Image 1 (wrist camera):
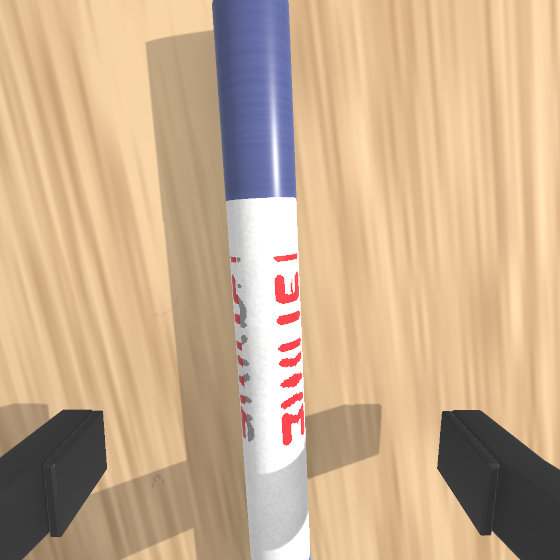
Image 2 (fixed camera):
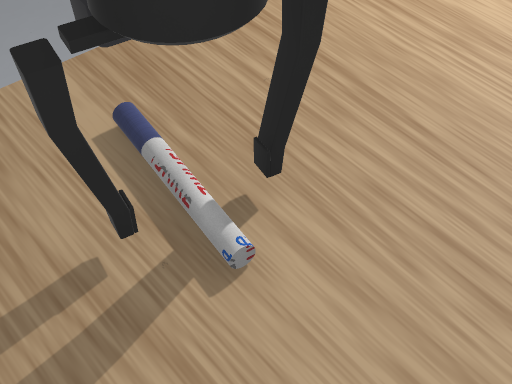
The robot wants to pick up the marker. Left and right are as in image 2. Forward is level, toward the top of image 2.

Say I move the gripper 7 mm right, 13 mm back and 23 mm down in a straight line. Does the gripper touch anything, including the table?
Yes.
